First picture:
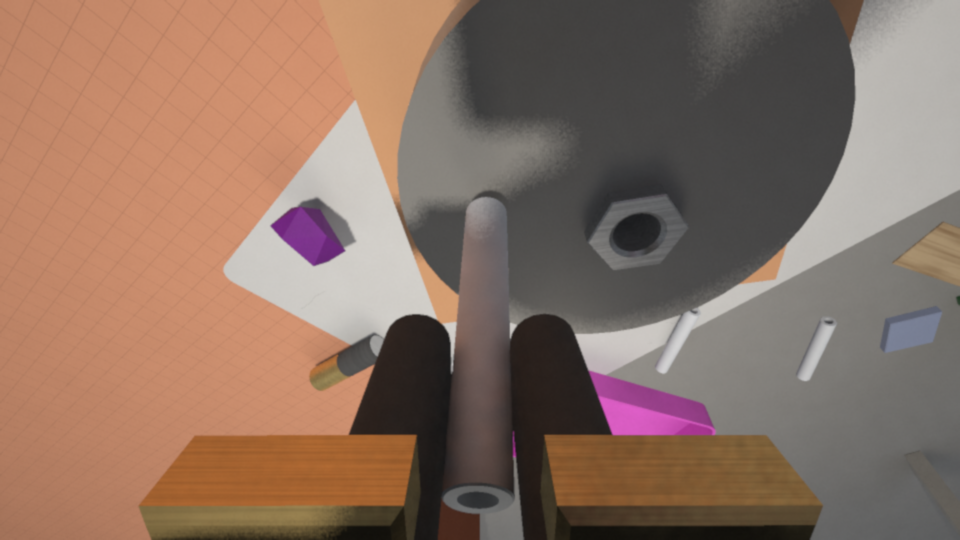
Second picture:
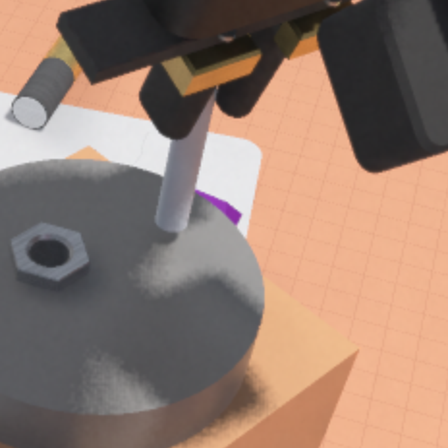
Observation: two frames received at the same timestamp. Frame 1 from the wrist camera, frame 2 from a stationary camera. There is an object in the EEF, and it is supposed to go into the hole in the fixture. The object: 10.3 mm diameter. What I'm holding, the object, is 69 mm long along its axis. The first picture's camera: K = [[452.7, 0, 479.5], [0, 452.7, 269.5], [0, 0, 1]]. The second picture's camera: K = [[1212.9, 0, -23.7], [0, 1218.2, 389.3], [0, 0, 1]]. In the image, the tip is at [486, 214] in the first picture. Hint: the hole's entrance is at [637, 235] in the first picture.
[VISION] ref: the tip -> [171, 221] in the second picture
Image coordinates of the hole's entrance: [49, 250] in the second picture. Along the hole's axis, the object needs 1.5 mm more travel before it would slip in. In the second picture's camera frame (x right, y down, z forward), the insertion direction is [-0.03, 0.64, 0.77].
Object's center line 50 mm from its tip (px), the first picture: [481, 382]
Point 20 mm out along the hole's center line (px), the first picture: [660, 286]
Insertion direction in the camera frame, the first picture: [0.00, -0.65, 0.76]
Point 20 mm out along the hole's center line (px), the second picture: [54, 202]
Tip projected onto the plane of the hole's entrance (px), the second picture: [170, 224]
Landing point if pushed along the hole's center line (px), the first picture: [486, 211]
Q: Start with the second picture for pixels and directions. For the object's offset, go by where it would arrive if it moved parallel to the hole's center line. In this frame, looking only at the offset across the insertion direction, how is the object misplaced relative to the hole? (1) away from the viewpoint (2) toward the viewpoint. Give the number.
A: 1
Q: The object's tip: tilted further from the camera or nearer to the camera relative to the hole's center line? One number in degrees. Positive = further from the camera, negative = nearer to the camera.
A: -2
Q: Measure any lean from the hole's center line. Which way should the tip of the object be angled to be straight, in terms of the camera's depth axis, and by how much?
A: Away from the camera, 2°
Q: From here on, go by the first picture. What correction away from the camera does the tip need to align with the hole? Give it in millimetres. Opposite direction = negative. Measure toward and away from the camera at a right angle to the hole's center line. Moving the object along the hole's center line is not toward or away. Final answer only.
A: +20
